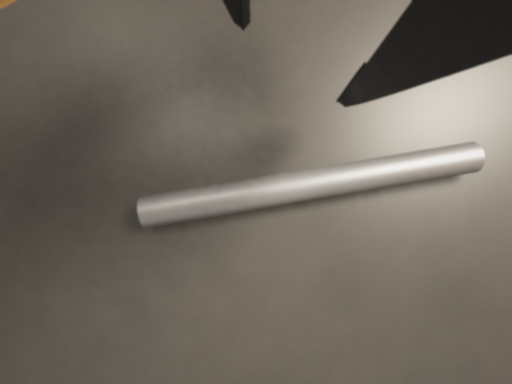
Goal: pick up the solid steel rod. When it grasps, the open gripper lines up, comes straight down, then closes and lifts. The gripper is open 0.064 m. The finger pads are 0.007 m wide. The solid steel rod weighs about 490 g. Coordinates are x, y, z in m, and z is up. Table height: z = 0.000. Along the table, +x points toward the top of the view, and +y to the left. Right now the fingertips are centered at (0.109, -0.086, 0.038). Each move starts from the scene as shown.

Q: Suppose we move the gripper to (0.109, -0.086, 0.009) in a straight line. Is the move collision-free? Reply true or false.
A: true

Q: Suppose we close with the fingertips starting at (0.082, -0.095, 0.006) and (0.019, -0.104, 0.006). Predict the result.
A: It's held firmly, and lifts cleanly.

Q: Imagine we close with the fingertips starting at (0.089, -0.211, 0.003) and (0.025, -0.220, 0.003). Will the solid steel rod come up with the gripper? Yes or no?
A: No

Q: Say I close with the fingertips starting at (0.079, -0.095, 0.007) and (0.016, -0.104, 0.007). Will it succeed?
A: Yes

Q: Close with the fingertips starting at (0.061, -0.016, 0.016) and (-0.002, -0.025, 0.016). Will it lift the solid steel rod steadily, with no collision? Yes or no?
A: No

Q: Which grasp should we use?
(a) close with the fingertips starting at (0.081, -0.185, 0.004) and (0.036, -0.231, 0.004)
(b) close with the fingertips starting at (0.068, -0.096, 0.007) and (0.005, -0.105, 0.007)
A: (b)

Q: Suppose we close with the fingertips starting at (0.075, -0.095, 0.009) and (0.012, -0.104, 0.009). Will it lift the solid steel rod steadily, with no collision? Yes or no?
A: Yes
